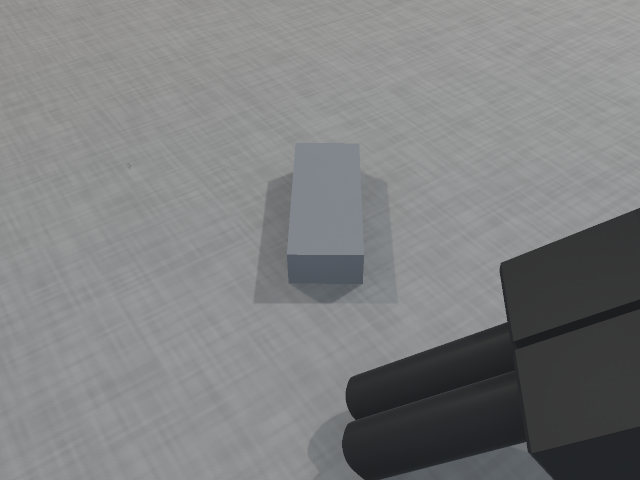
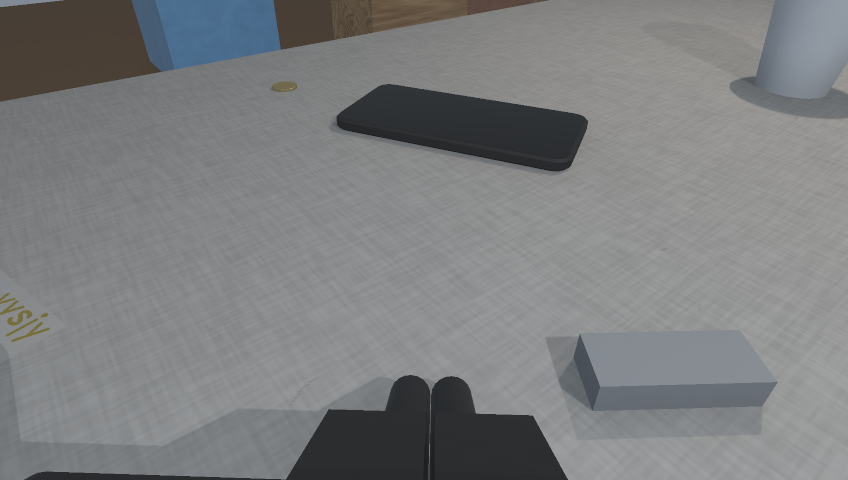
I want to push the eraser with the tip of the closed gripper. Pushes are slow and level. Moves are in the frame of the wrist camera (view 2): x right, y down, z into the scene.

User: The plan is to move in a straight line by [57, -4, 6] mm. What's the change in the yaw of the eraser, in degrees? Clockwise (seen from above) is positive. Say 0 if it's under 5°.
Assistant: 0

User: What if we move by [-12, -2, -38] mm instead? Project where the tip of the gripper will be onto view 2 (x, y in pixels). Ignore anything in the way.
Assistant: [386, 436]

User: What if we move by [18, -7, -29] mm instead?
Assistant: [497, 405]
